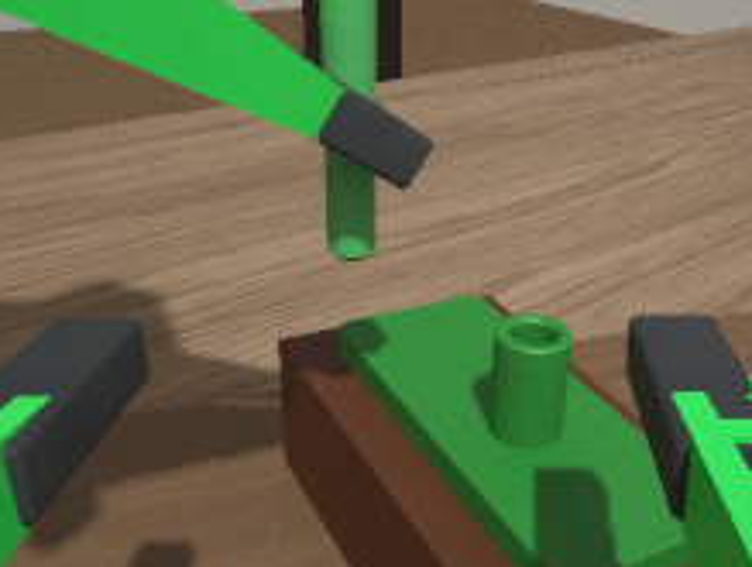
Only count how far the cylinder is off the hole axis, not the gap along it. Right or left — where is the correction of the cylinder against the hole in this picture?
Right

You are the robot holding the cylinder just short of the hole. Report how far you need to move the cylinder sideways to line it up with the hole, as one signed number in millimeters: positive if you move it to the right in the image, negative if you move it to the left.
+29.4 mm

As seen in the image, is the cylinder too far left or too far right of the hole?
Too far left

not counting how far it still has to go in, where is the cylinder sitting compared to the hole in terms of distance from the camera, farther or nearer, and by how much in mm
farther, 4.7 mm

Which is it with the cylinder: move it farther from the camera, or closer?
Move it closer to the camera, 4.7 mm.

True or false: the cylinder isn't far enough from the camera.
False
